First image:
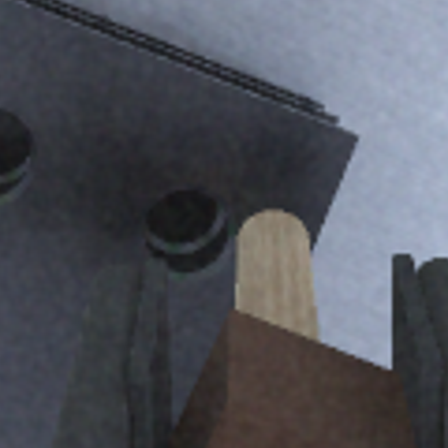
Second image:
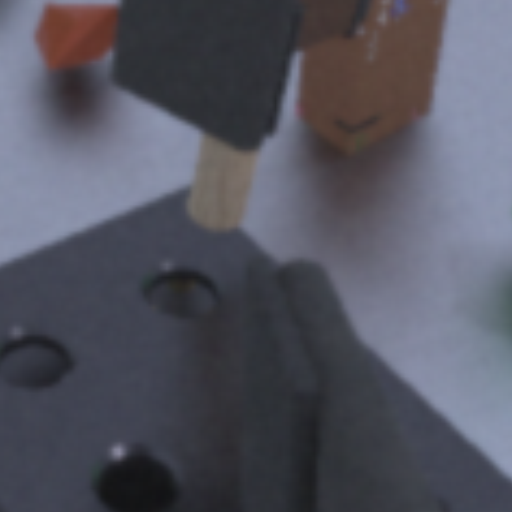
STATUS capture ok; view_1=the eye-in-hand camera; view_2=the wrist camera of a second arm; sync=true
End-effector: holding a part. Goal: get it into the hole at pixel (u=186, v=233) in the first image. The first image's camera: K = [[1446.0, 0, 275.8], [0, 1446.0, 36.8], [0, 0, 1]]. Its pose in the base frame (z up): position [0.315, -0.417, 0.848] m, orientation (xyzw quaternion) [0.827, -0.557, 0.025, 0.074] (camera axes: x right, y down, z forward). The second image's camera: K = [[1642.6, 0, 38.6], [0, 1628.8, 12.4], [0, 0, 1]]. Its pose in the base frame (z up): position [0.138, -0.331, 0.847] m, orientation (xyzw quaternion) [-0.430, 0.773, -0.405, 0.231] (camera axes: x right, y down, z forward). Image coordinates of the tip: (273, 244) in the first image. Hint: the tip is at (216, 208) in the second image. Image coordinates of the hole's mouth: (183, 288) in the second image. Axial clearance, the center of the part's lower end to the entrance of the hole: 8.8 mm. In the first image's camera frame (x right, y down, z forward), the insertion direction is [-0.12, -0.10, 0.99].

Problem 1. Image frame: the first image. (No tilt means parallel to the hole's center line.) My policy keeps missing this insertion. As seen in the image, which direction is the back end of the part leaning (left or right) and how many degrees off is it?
Left, 6 degrees

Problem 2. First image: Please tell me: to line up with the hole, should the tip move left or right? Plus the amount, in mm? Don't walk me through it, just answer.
left, 9.7 mm

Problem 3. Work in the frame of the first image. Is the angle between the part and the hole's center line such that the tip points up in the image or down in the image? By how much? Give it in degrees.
up, 9°

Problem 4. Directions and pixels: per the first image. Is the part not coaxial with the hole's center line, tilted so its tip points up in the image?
yes
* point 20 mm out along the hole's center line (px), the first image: (198, 274)
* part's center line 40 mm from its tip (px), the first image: (280, 411)
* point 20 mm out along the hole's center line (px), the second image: (188, 187)
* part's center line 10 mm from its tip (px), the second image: (225, 165)
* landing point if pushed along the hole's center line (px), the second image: (213, 251)
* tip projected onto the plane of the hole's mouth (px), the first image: (264, 227)

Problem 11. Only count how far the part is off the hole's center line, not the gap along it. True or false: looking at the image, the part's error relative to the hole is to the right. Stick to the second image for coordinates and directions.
True

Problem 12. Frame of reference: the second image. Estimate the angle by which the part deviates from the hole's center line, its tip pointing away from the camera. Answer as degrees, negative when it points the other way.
9

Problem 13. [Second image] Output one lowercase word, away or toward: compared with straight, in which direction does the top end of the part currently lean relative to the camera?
toward
